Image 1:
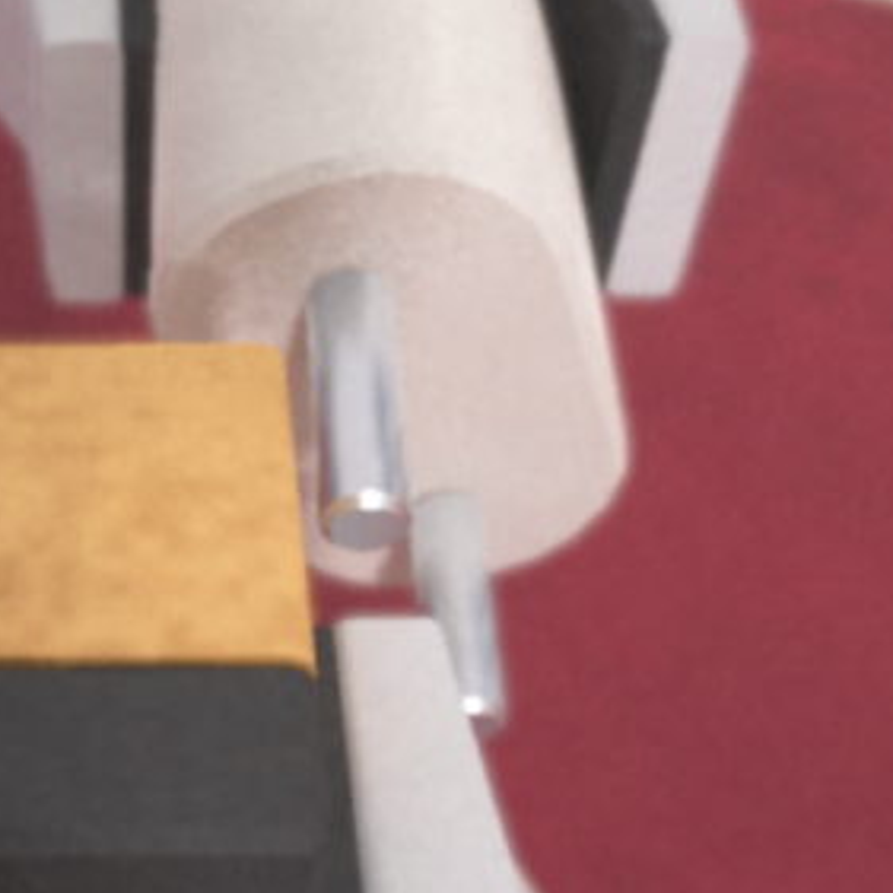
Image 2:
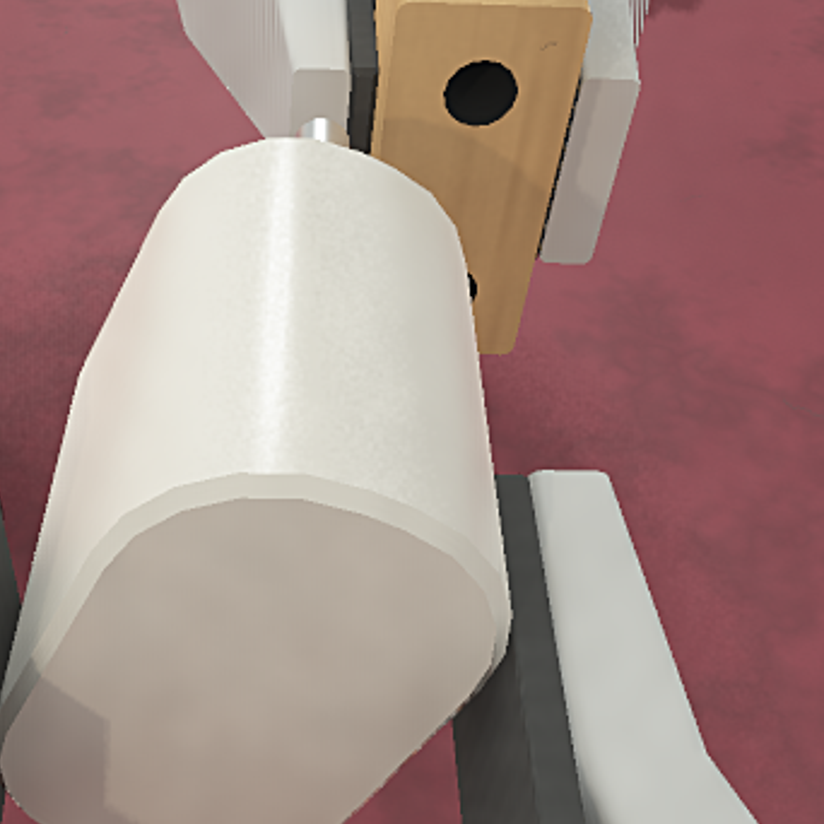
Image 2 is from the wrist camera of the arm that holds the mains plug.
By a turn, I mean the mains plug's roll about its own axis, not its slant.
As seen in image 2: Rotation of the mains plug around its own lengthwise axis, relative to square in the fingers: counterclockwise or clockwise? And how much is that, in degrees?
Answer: 24° clockwise
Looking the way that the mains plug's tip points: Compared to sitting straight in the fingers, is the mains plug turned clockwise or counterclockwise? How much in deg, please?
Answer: 24° clockwise
